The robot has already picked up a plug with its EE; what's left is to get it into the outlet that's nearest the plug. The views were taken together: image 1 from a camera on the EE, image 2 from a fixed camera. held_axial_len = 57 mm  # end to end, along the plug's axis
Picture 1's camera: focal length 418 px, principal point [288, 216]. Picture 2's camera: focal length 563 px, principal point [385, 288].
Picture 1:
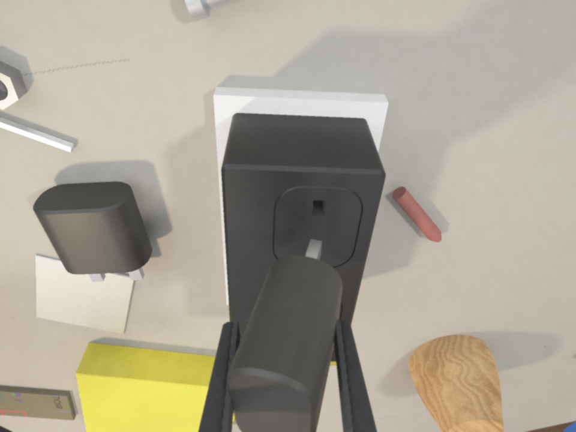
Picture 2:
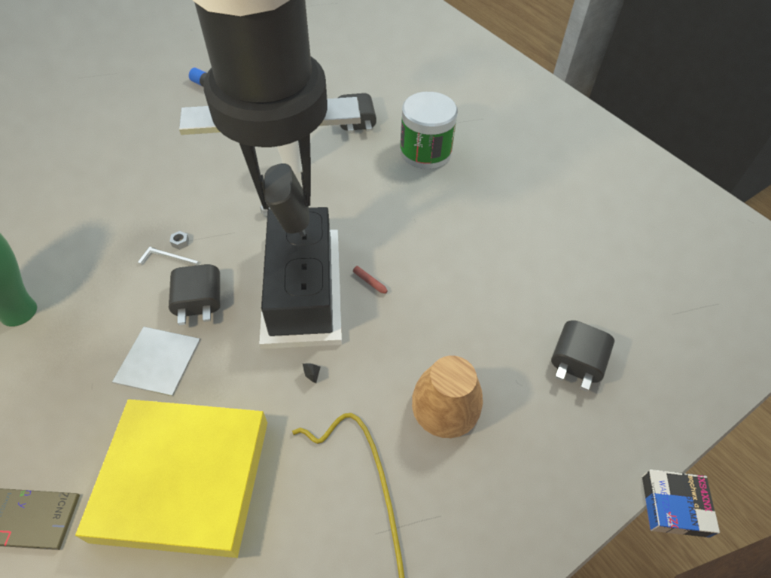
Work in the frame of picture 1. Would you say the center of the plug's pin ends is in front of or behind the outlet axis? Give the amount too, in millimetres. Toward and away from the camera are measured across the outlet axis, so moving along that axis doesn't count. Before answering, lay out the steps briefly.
Picture 1: leading end at [315, 266], outlet at [316, 230]
Picture 2: leading end at [302, 224], outlet at [304, 228]
Let g be the gap along the axis, d the offset away from picture 1's camera, and s the offset to the right in picture 1
s ≈ -1.6 mm
In picture 1 it looks 13.3 mm out along the axis: 0.65 g + 0.76 d + 0.01 s = 13.3
In picture 2 it looks 3.2 mm out along the axis: 0.68 g - 0.73 d + 0.04 s = 3.2
Solving: g = 12.3 mm, d = 7.0 mm
Answer: 7.0 mm behind

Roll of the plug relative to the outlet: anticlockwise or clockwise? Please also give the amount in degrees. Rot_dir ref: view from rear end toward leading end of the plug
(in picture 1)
3 degrees anticlockwise

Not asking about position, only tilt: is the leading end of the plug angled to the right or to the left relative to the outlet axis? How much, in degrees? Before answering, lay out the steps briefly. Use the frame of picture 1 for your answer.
Leading end at [315, 266]
50 mm back along its center line: [278, 391]
If it were straight, that would be at [326, 393]
The difference has a component of 47.6 px to the left
At about 3.51 px/mm, that's 47.6 / 3.51 = 13.6 mm
Its rear end leans asin(13.6 / 50) = 16° that way, so its leading end points to the right
Answer: 16 degrees right

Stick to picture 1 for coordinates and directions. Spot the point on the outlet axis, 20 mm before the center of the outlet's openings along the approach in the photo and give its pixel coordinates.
[319, 267]

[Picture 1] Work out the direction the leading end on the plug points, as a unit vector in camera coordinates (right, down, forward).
[0.26, -0.64, 0.73]

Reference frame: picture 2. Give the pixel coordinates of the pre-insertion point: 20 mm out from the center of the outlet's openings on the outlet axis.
[302, 213]

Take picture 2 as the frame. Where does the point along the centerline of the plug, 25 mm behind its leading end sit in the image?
[292, 207]

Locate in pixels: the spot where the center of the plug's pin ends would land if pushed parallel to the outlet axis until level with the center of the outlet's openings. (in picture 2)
[303, 233]

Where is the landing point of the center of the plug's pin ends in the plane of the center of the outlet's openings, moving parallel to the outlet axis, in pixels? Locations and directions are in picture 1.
[313, 244]

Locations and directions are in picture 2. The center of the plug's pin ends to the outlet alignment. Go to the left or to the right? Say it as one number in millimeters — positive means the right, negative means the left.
1.3

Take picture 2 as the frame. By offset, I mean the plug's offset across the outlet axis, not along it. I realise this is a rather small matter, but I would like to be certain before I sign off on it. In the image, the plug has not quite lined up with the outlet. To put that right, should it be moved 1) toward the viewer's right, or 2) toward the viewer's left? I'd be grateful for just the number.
1

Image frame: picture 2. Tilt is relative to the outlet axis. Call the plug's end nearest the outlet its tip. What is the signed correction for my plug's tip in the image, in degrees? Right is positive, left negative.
-16°
